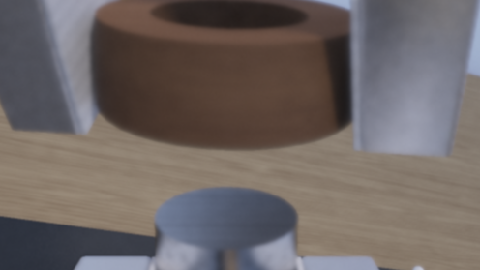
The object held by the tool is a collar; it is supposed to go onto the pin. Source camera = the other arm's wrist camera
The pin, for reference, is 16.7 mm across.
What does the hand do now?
It's lined up and straight, so slide it straight on.
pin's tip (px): (226, 215)
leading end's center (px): (226, 103)
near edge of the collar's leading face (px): (226, 150)
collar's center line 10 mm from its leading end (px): (229, 16)
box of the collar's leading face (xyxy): [96, 69, 355, 150]
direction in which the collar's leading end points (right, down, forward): [-0.03, 0.96, 0.27]
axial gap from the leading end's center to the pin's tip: 13.7 mm
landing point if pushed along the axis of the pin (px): (226, 216)
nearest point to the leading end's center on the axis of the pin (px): (226, 103)
